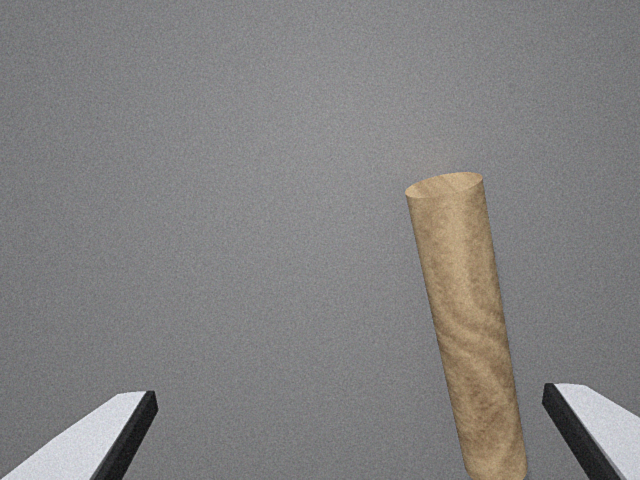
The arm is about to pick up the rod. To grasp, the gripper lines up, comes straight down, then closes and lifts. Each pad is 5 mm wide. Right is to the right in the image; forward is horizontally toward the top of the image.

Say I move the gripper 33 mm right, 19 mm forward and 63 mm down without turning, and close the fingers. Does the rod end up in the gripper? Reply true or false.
true

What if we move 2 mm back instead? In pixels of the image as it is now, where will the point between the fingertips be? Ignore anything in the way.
(345, 404)
